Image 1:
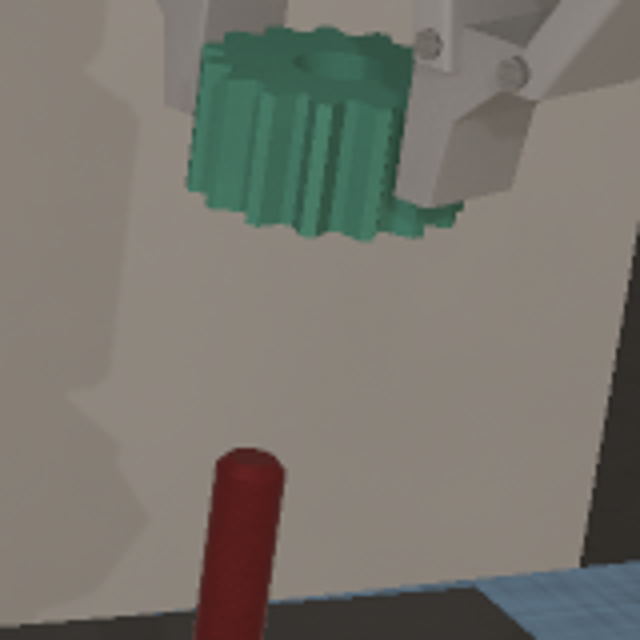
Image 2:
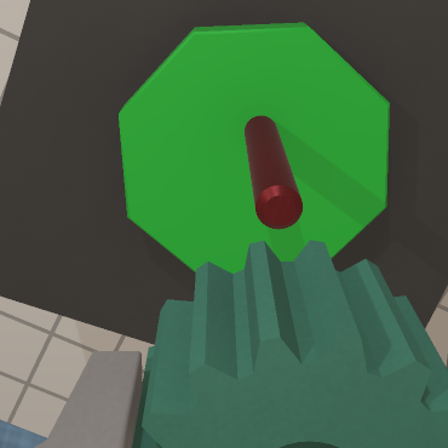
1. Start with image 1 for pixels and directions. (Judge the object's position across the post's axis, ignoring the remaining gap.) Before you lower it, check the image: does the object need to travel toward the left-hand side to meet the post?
Yes
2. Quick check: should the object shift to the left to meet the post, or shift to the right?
It should shift to the left.
